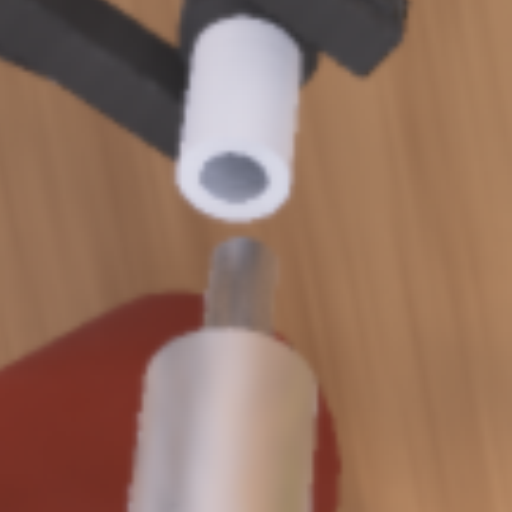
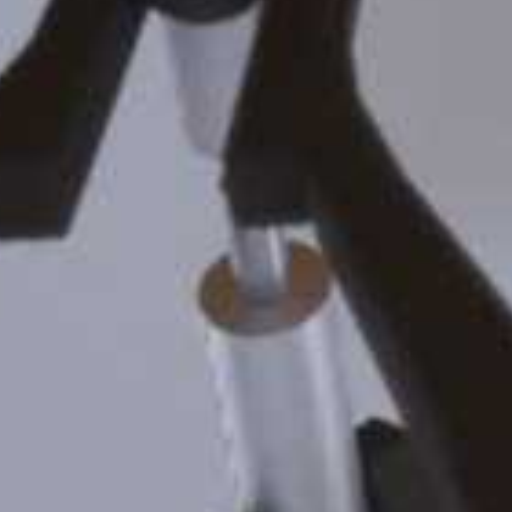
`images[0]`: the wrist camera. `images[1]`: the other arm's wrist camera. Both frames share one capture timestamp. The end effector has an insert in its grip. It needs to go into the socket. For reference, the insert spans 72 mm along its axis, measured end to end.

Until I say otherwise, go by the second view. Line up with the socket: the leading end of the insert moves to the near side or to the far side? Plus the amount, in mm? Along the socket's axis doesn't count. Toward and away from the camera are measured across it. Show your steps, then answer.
The second view: tip at (246, 178), socket at (234, 125)
The first view: tip at (244, 260), socket at (234, 179)
Let g be the gap along the axis, d the offset away from the second view's camera, and s the offset to the right in the second view
s ≈ 0.3 mm
In the second view it looks 4.9 mm out along the axis: 0.76 g - 0.65 d = 4.9
In the first view it looks 6.1 mm out along the axis: 0.67 g + 0.51 d - 0.54 s = 6.1
Solving: g = 8.0 mm, d = 1.8 mm
=> 1.8 mm to the near side
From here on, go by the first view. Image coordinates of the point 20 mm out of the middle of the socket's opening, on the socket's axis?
(213, 359)
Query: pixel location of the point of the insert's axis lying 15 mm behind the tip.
(230, 400)
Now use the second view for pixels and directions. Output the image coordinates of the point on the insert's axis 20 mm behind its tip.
(273, 333)
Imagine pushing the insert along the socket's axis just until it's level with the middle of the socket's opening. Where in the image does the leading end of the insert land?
(235, 111)
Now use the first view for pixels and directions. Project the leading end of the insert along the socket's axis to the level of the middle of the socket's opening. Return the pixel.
(252, 191)
